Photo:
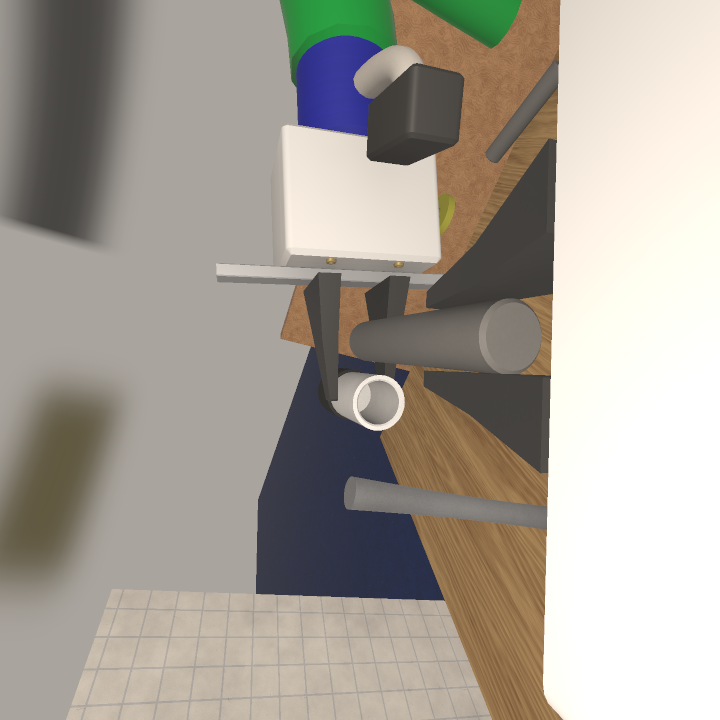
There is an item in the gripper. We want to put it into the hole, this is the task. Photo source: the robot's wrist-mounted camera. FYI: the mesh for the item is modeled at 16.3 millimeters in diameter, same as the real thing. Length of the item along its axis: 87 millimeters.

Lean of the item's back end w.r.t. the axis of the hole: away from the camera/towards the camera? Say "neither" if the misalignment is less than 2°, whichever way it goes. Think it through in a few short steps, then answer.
Leading end at (367, 341)
50 mm back along its center line: (426, 339)
If it were straight, that would be at (423, 334)
The difference has a component of 4.0 px away from the camera
At about 3.05 px/mm, that's 4.0 / 3.05 = 1.3 mm
Its back end leans asin(1.3 / 50) = 1° that way, so its leading end points towards the camera
So: neither

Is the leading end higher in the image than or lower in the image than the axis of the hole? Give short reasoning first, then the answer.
Leading end at (367, 341), hole at (379, 402)
Gap along the axis ≈ 9.6 mm
Pushed straight in, it lands at (360, 342)
Its miss has a component of 58.3 px up in the image
Scale that way ≈ 2.28 px/mm
Offset = 58.3 / 2.28 = 25.6 mm
So: Higher

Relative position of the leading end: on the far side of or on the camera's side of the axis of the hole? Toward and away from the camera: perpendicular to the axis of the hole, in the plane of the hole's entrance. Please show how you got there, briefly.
Leading end at (367, 341), hole at (379, 402)
Gap along the axis ≈ 9.6 mm
Pushed straight in, it lands at (360, 342)
Its miss has a component of 25.4 px towards the camera
Scale that way ≈ 2.15 px/mm
Offset = 25.4 / 2.15 = 11.8 mm
So: Camera's side

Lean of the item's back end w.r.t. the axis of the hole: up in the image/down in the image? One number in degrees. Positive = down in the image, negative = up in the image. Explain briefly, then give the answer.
Leading end at (367, 341)
50 mm back along its center line: (426, 339)
If it were straight, that would be at (423, 334)
The difference has a component of 4.2 px down in the image
At about 3.37 px/mm, that's 4.2 / 3.37 = 1.2 mm
Its back end leans asin(1.2 / 50) = 1° that way, so its leading end points up in the image
So: +1
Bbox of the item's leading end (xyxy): [351, 324, 383, 358]
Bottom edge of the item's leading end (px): (365, 358)
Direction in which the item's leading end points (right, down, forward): [-0.33, -0.03, 0.94]
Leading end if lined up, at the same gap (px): (387, 405)
